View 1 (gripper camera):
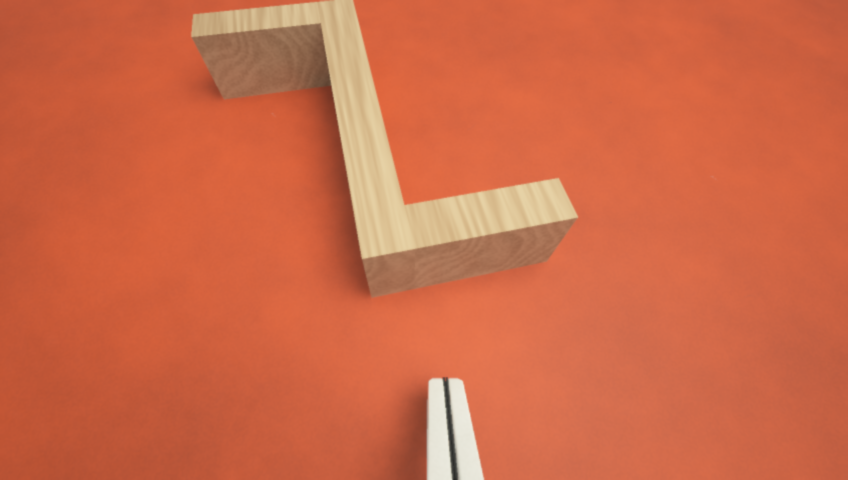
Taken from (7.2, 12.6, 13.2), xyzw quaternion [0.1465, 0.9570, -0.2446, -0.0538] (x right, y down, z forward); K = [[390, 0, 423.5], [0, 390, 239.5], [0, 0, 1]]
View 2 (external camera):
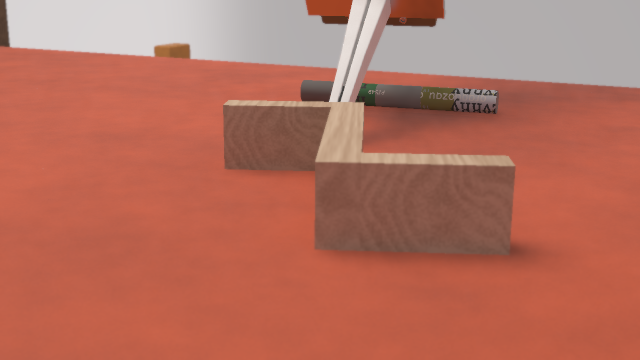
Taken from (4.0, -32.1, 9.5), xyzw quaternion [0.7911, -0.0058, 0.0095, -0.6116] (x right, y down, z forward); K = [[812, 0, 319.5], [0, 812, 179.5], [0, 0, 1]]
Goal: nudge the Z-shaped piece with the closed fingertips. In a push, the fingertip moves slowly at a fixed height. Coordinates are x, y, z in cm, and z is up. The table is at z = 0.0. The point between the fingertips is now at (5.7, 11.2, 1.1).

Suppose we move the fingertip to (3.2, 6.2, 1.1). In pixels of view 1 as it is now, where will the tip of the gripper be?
(464, 226)

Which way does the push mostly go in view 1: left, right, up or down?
up

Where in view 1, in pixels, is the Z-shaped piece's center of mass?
(360, 131)

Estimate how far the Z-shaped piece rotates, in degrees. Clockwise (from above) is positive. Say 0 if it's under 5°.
-7

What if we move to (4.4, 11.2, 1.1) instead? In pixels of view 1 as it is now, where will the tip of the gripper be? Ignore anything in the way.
(485, 372)

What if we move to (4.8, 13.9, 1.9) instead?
(518, 479)

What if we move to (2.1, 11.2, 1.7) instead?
(559, 344)
